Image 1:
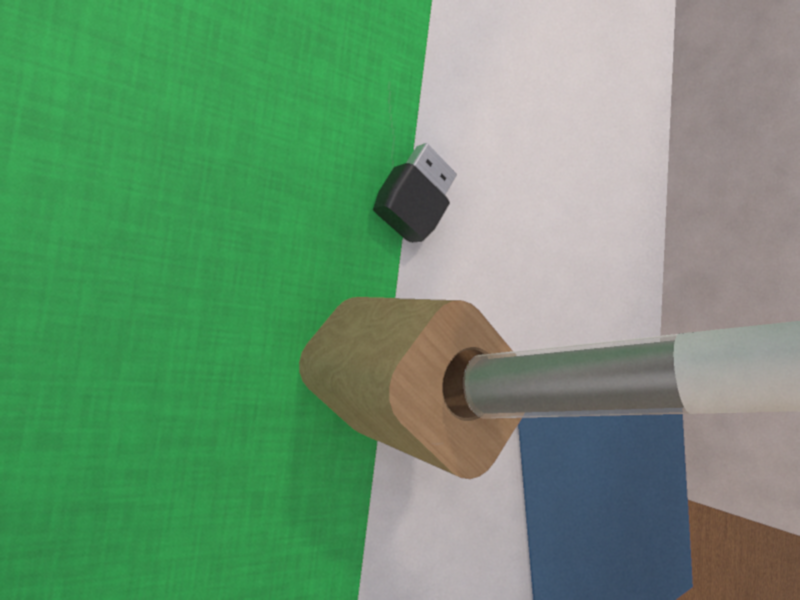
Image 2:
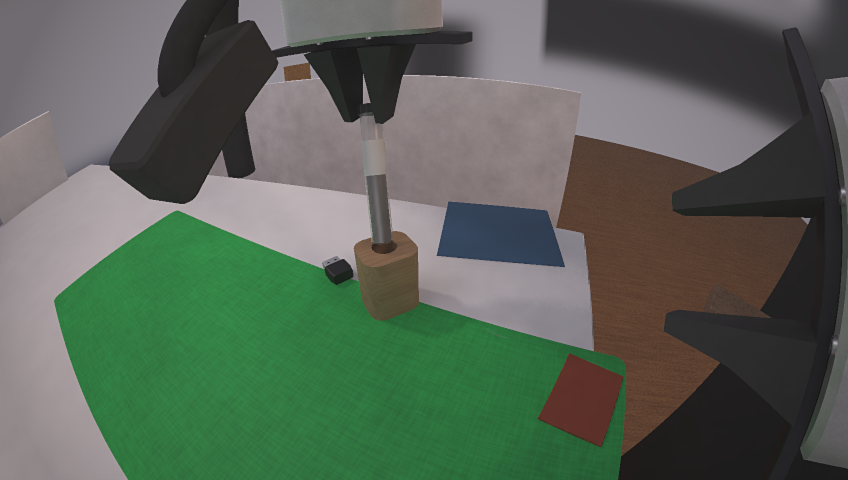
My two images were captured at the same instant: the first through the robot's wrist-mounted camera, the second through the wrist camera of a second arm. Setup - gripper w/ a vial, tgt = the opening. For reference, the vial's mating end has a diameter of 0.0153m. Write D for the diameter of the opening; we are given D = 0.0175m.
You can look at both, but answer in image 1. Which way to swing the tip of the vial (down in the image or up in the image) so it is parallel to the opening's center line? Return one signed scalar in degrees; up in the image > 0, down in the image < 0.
14
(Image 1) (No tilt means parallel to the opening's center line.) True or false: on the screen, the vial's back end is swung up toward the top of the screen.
True
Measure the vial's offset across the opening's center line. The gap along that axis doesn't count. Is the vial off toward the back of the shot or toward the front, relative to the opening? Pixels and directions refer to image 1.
Toward the front
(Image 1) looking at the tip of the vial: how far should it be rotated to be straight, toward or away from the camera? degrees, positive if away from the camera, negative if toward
+15°
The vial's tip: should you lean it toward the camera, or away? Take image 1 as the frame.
away
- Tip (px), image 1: (479, 386)
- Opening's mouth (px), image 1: (471, 384)
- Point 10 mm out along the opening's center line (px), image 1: (498, 390)
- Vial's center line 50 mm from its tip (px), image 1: (705, 371)
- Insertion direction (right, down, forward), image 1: [-0.55, -0.02, 0.84]
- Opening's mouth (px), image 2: (384, 246)
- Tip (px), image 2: (382, 241)
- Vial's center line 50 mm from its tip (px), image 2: (375, 169)
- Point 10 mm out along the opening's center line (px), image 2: (383, 234)
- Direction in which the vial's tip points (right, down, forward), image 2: [0.07, 0.97, 0.24]
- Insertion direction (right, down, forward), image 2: [0.00, 0.83, 0.56]
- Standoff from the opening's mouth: 4.8 mm
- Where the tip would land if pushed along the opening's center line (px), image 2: (383, 247)
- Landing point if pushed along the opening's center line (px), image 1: (466, 383)
